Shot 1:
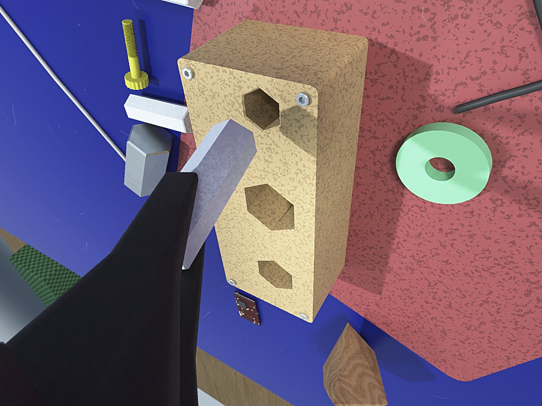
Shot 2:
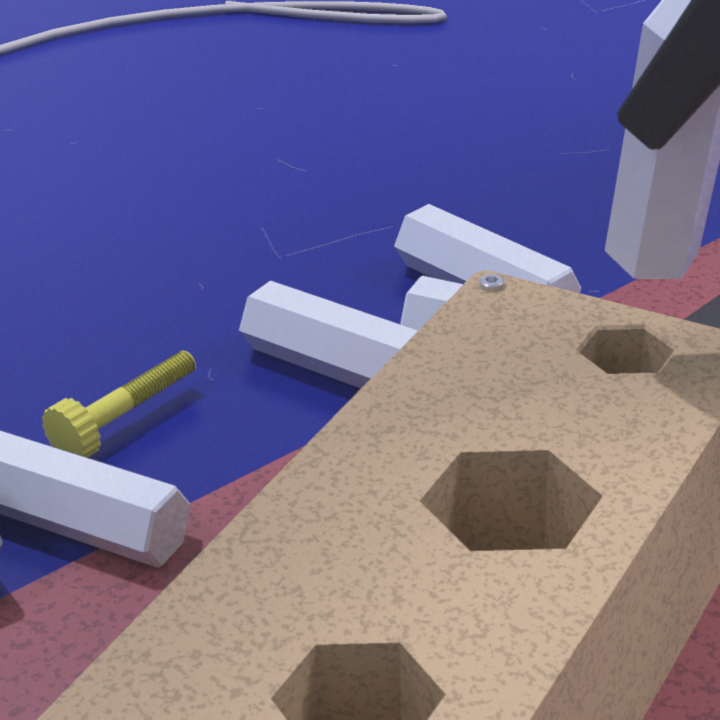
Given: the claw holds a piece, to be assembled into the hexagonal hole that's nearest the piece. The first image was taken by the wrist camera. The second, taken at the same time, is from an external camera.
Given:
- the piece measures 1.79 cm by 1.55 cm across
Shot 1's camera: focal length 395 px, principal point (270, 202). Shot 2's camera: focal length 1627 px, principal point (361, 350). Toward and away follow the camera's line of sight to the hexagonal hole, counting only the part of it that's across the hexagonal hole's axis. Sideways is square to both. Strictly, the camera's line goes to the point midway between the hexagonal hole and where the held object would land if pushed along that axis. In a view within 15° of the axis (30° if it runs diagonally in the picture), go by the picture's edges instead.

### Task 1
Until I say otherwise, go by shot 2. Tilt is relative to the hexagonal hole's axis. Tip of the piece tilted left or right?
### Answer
Left
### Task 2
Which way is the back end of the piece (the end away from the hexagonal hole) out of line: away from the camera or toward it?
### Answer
Toward it
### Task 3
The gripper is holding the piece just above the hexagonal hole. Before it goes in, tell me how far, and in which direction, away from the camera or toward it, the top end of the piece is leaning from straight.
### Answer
10 degrees, toward the camera
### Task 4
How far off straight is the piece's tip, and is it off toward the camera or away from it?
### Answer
10°, away from the camera
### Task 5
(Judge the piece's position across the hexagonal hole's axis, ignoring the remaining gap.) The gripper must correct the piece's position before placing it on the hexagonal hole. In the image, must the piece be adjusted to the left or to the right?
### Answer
To the left
